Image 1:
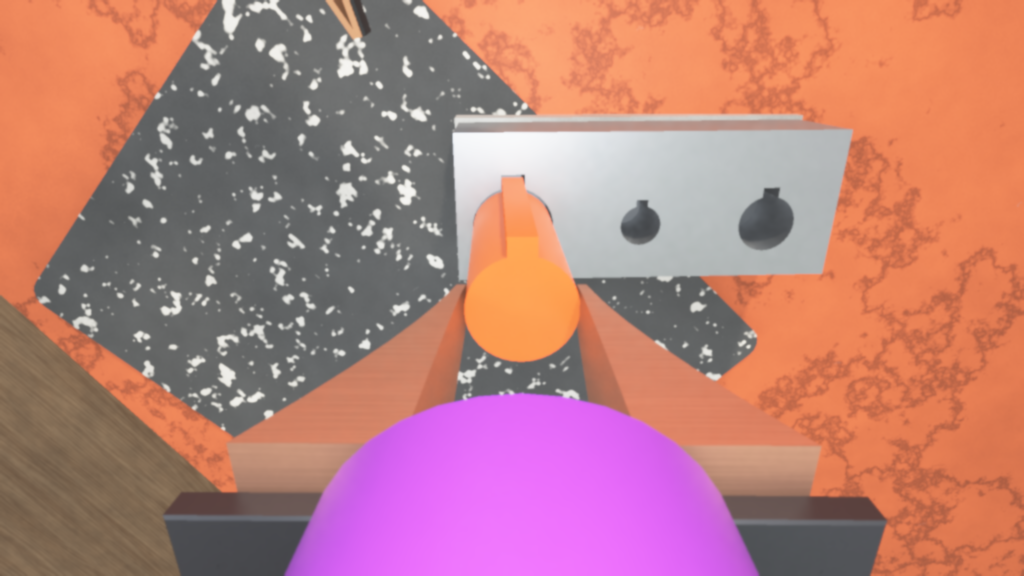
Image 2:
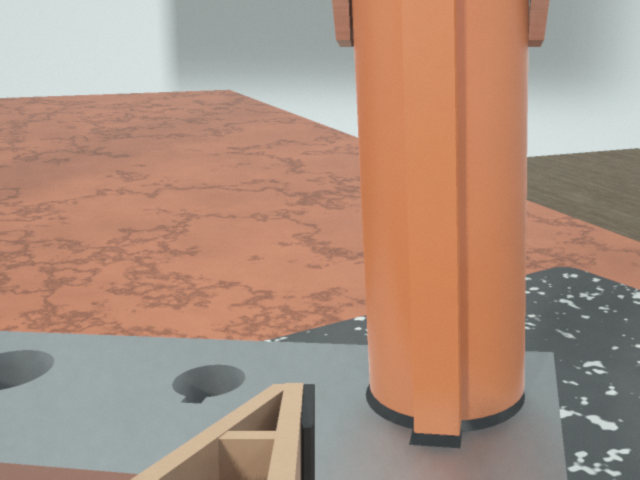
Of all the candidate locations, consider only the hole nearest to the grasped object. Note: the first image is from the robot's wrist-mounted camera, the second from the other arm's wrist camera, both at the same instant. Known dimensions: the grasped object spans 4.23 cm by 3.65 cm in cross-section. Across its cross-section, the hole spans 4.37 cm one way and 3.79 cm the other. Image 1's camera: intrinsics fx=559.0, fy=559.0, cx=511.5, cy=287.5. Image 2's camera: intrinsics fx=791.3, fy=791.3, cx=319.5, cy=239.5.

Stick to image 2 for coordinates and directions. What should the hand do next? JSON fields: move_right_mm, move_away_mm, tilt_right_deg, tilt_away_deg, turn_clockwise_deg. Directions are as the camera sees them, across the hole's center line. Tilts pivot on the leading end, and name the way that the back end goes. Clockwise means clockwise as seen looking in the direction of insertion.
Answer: {"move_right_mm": -0.5, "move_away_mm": 0.0, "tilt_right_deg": 0, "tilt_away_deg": 0, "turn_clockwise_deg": 0}

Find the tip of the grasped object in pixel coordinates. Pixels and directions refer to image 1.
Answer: (512, 229)

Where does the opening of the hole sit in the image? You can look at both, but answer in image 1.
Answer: (513, 227)

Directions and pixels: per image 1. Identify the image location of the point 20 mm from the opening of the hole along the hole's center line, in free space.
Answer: (514, 240)

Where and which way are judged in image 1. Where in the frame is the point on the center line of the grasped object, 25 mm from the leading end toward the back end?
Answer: (514, 245)

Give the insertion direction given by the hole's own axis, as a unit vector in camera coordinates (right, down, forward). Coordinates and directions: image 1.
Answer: [-0.03, -0.37, 0.93]

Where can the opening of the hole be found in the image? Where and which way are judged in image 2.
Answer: (444, 392)

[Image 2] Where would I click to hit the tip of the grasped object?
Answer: (445, 383)

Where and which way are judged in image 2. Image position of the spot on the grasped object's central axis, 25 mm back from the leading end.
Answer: (444, 284)

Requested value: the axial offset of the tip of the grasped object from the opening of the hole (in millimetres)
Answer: 2.6 mm

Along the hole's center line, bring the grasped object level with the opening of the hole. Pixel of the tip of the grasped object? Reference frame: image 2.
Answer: (446, 392)

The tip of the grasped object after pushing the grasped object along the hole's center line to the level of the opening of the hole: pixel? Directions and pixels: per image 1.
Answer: (512, 227)

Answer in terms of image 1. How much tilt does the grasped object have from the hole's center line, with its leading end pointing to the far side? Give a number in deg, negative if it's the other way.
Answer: 0
